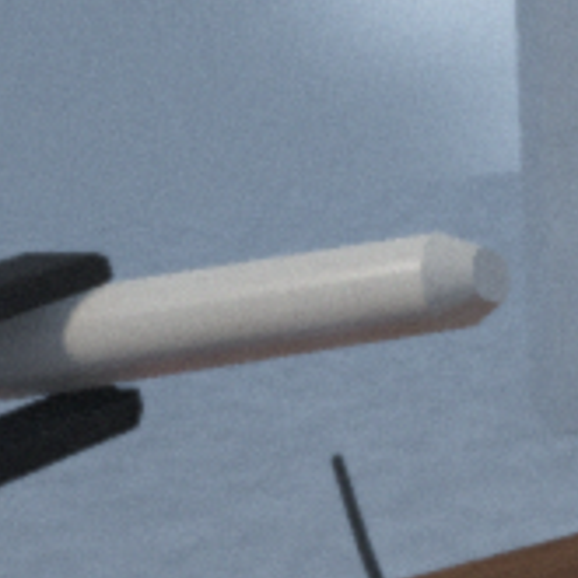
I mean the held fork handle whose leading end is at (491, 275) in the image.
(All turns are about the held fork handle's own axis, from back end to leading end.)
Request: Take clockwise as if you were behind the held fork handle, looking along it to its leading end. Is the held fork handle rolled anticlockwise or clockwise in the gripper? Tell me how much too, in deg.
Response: 26 deg anticlockwise
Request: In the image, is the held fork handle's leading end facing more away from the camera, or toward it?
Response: toward
